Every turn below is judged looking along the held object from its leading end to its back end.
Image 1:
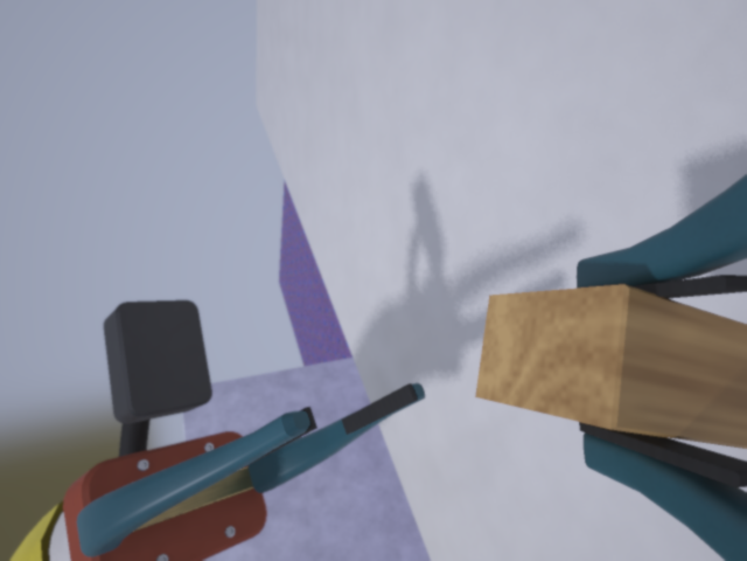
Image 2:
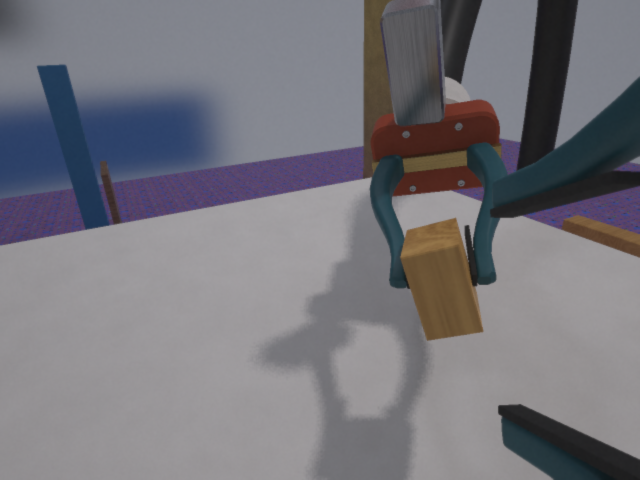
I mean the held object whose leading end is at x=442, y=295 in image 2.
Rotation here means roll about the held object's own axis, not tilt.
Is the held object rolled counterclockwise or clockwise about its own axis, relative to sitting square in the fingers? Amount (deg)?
11° counterclockwise
